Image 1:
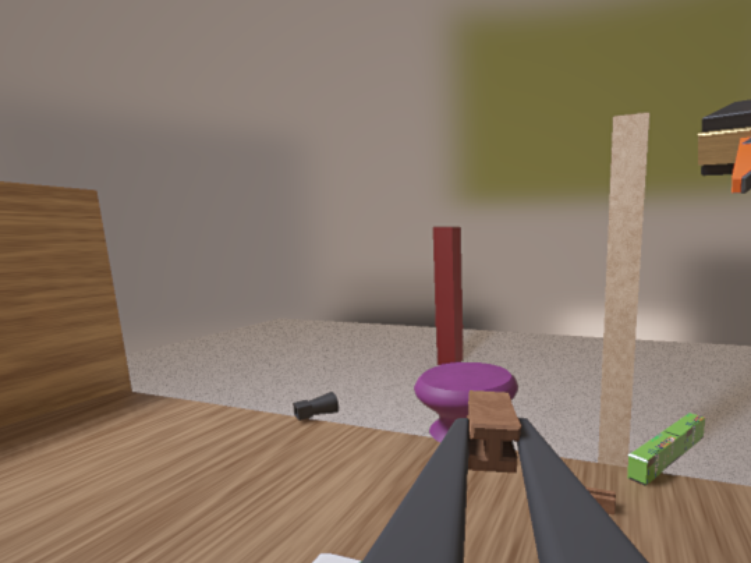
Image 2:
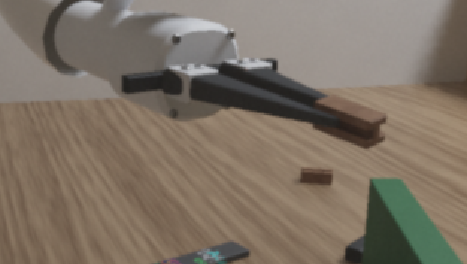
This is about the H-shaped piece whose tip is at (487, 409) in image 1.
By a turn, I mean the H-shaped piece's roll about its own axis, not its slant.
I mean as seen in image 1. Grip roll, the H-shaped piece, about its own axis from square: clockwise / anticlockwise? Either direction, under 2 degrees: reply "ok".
clockwise
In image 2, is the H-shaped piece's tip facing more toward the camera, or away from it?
toward
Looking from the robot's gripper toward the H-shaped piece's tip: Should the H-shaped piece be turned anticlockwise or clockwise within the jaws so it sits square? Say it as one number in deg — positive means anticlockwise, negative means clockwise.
+5
